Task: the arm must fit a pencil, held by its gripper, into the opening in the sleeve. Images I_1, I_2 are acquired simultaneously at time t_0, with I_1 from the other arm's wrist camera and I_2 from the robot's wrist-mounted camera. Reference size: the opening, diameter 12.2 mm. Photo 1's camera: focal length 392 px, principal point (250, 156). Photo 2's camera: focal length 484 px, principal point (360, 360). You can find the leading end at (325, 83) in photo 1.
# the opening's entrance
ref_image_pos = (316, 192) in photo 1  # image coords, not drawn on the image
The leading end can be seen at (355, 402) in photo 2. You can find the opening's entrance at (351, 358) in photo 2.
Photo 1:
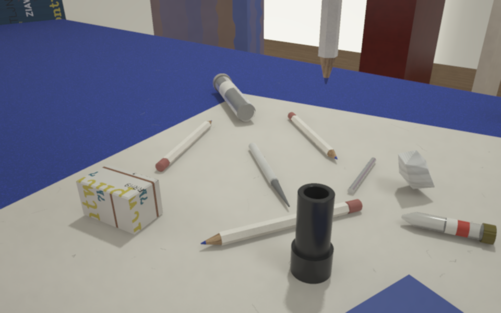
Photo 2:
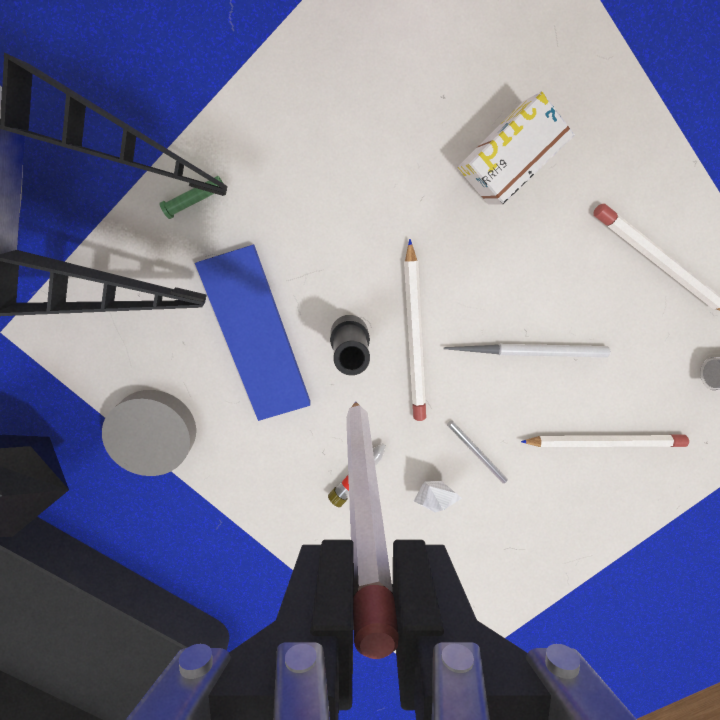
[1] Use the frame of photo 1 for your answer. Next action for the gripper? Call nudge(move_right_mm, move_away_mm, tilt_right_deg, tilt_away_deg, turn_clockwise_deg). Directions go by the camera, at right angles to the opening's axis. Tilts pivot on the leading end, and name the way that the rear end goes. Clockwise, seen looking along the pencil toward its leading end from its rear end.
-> nudge(-0.7, -0.2, 0, 0, 0)
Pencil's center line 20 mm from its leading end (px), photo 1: (329, 35)
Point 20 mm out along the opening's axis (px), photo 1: (318, 155)
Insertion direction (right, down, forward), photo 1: [0.01, 0.90, 0.44]
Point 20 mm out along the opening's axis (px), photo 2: (353, 371)
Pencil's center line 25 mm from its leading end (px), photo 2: (358, 431)
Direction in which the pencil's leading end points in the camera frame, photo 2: [-0.04, -0.31, 0.95]
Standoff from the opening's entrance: 0.0539 m
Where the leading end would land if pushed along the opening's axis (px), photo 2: (351, 359)
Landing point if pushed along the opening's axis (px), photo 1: (317, 191)
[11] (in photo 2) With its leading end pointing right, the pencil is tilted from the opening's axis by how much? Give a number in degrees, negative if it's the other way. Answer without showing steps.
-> 0
